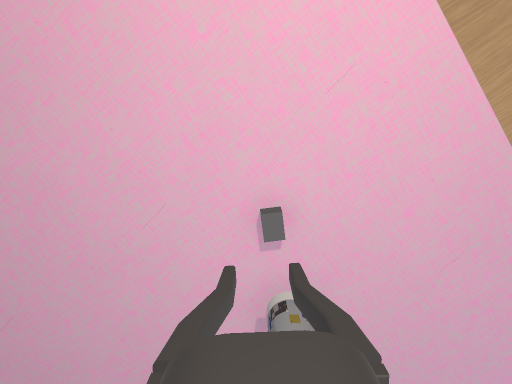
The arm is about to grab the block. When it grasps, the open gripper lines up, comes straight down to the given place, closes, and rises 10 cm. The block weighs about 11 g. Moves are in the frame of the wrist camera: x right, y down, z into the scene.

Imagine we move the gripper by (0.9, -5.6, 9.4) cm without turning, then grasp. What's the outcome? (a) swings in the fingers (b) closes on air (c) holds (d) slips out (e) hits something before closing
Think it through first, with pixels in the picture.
Open fingertips: (251, 192) and (286, 190)
Their height above the table: 0.4 cm
Way in: clear.
Between the pads: nothing. They close 1.0 cm to the side of it.
Answer: b
